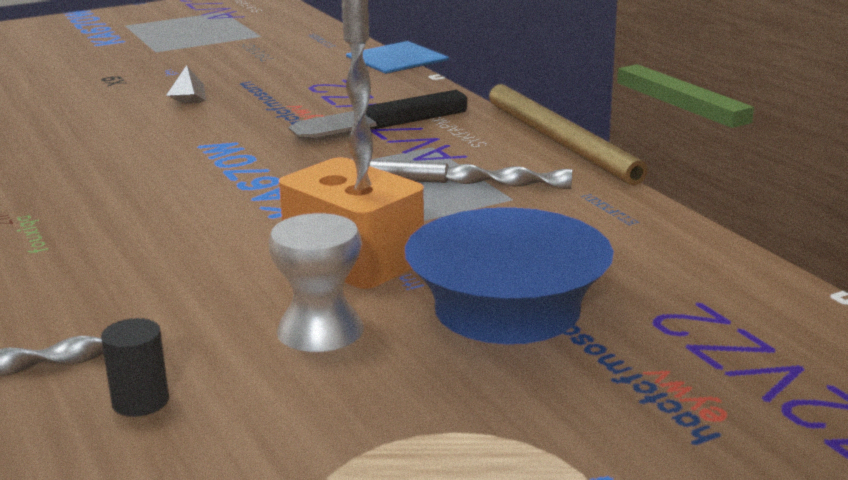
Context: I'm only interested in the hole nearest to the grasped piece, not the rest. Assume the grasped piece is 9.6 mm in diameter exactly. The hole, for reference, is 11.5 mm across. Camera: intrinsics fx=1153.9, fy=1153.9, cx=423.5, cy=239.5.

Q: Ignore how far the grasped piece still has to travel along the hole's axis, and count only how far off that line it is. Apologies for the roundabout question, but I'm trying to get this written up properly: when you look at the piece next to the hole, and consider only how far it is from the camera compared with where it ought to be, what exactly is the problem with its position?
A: It's too close to the camera
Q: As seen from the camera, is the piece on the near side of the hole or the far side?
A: near
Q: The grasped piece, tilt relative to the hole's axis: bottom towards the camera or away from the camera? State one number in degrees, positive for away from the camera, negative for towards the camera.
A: 0
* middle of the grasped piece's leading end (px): (362, 186)
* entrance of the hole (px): (358, 189)
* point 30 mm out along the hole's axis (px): (355, 119)
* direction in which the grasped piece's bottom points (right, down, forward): [0.02, 0.90, 0.43]
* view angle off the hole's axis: 67 degrees
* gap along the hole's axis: 2.8 mm
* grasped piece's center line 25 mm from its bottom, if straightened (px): (360, 127)
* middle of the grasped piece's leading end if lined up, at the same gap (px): (358, 183)
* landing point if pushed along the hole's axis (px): (362, 193)
